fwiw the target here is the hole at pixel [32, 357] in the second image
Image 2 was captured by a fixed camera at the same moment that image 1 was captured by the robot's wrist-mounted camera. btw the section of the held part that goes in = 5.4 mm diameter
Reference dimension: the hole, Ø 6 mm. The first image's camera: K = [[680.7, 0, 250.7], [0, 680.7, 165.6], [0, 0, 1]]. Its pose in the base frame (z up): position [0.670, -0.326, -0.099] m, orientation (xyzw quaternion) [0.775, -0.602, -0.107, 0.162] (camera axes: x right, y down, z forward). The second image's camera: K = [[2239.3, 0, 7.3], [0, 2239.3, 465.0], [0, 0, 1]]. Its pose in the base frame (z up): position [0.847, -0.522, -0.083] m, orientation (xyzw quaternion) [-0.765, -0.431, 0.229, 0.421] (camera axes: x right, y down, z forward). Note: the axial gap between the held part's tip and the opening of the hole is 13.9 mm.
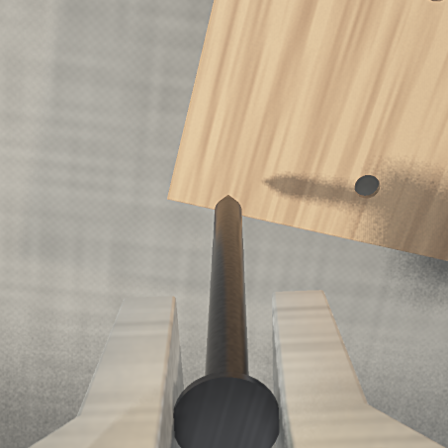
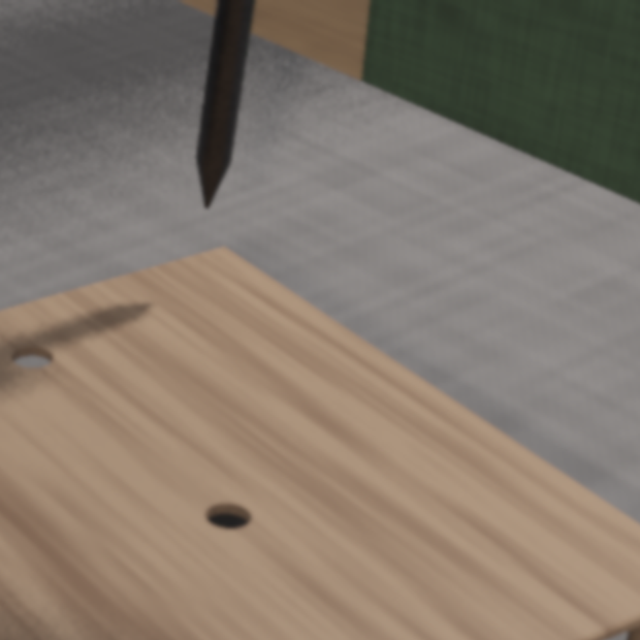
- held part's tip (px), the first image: [228, 196]
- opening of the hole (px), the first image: [367, 186]
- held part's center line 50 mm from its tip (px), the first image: [227, 320]
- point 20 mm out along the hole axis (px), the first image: [385, 226]
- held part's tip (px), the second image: [206, 207]
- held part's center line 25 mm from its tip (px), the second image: [228, 51]
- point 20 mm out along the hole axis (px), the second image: [35, 230]
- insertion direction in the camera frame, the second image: [-0.01, 0.84, 0.54]
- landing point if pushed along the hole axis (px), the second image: [201, 291]
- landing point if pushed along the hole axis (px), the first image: [228, 170]
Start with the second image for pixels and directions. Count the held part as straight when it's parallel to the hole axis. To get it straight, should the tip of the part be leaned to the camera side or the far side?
Lean it 3° to the camera side.
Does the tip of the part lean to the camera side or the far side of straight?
It leans to the far side, by 3°.
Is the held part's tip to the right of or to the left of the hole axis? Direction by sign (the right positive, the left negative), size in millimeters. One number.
24.1
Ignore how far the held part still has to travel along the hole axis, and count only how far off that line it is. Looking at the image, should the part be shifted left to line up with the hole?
Yes
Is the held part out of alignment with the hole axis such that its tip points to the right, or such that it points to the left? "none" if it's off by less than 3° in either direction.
left
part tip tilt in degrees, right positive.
-4
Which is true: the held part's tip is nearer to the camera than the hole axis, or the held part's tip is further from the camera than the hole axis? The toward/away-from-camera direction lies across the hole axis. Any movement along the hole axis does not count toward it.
further
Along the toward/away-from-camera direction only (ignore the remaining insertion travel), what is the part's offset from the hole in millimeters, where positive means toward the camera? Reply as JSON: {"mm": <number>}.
{"mm": -21.8}
